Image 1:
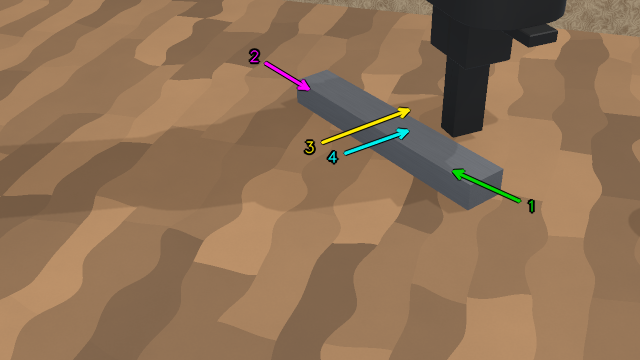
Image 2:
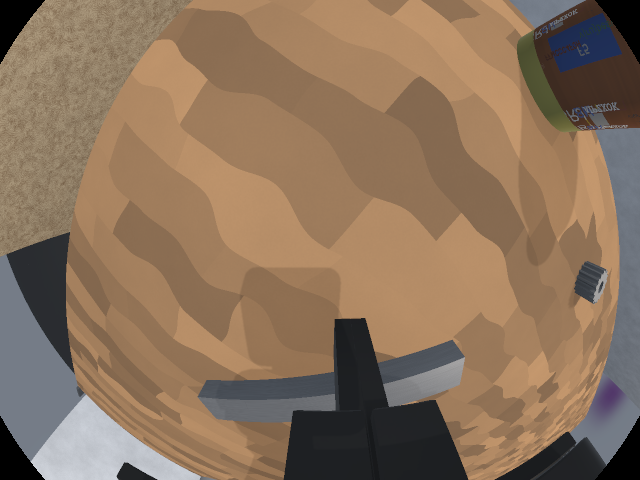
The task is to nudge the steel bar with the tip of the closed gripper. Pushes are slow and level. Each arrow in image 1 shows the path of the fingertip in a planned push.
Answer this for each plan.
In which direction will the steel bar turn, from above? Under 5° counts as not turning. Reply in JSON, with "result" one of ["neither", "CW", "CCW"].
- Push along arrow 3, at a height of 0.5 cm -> {"result": "CW"}
